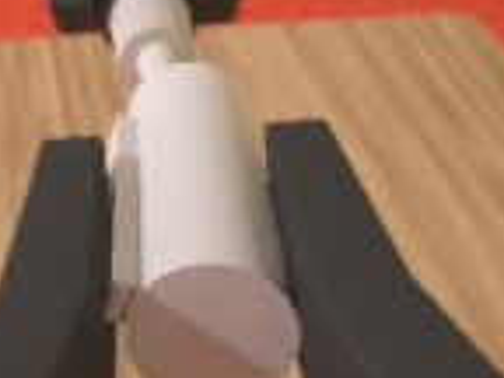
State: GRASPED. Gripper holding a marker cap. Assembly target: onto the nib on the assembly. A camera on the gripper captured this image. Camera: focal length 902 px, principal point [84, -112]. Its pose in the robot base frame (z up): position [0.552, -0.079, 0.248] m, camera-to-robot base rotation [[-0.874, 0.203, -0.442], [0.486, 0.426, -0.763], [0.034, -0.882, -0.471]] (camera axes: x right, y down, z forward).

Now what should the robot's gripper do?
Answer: Swing the marker cap's tail end 5° right, pivoting on its leading end. Move the marker cap 2.5 mm left and 2.2 mm towards the camera. Then slide it straight on.
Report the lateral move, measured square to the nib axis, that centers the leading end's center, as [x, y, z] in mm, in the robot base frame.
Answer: [2.5, -1.7, 1.5]
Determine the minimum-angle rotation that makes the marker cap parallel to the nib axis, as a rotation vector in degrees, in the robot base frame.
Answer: [0, -1, 5]
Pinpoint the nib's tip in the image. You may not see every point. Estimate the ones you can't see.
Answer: [165, 95]
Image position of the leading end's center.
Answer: [189, 115]
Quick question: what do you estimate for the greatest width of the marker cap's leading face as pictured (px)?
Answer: 122 px
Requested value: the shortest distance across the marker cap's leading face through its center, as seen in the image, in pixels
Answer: 107 px
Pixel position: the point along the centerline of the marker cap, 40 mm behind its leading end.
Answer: [211, 335]
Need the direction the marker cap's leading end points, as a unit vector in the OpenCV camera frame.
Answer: [0.06, -0.29, 0.95]
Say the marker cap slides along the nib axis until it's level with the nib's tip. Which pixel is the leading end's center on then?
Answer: [186, 105]
